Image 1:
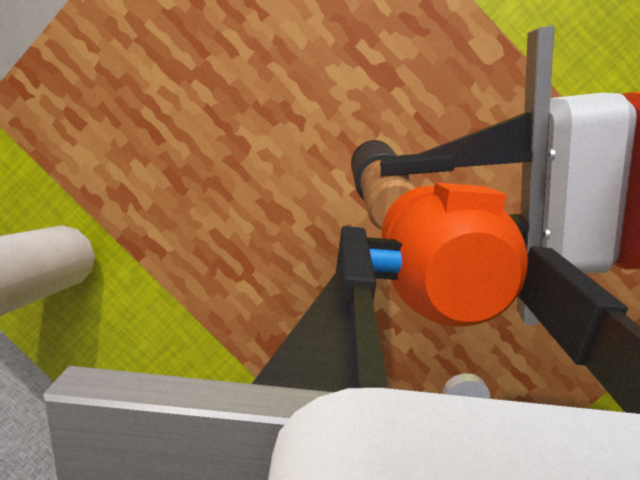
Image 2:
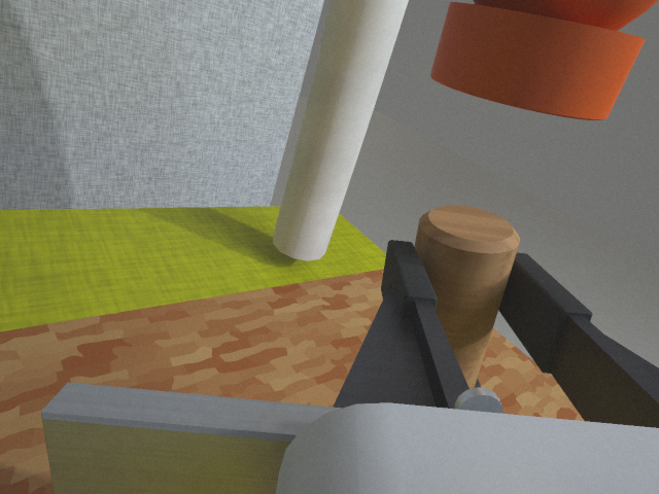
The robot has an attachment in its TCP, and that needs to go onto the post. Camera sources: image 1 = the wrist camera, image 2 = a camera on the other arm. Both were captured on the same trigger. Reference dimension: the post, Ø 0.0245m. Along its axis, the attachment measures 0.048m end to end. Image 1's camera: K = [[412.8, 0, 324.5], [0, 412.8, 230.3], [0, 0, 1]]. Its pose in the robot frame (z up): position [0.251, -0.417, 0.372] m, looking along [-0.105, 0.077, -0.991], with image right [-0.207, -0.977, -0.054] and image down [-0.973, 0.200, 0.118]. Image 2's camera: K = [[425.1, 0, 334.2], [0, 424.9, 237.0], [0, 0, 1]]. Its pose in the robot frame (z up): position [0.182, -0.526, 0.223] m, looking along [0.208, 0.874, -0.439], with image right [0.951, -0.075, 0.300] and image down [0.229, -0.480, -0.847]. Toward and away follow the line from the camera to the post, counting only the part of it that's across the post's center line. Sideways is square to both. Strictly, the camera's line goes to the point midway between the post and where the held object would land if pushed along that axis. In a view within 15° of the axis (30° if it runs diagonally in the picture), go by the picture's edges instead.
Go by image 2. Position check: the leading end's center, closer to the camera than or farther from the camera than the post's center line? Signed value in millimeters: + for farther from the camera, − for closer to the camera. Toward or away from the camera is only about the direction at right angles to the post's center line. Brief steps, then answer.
Image 2: leading end at [513, 95], post at [470, 221]
Image 1: leading end at [427, 231], post at [395, 208]
Let g be the gap along the axis, d the offset away from image 2's camera, and s the offset to the right in image 2
s ≈ 2.4 mm
In image 2 it looks 26.2 mm out along the axis: 0.92 g + 0.38 d = 26.2
In image 1 it looks 12.8 mm out along the axis: 0.32 g - 0.63 d - 0.71 s = 12.8
Solving: g = 31.4 mm, d = -7.1 mm
Answer: -7.1

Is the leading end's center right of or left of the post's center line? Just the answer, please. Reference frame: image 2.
Right

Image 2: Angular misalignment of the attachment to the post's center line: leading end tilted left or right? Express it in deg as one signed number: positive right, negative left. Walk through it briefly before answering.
Leading end at [513, 95]
10 mm back along its center line: [534, 40]
If it were straight, that would be at [528, 39]
The difference has a component of 6.0 px right
At about 5.71 px/mm, that's 6.0 / 5.71 = 1.1 mm
Its rear end leans asin(1.1 / 10) = 6° that way, so its leading end points left
Answer: -6
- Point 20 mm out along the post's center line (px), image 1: [402, 223]
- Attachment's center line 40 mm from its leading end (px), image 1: [462, 267]
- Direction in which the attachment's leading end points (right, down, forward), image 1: [0.01, -0.24, 0.97]
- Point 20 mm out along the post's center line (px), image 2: [489, 142]
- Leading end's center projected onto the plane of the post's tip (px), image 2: [477, 235]
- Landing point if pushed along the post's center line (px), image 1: [412, 207]

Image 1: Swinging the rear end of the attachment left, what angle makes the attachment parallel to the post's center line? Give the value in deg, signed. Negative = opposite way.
4
